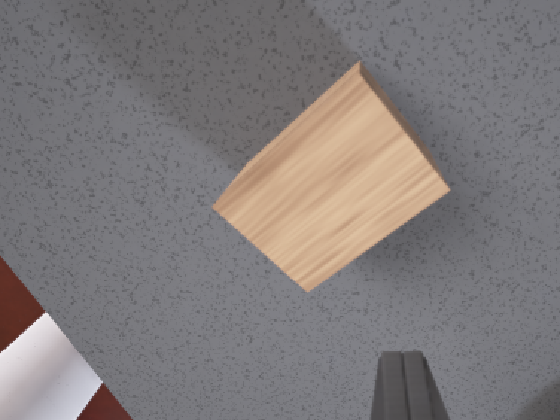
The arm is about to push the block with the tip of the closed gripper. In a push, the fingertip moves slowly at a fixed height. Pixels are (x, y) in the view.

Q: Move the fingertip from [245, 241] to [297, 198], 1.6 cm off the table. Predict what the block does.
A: It slides along with almost no turn.
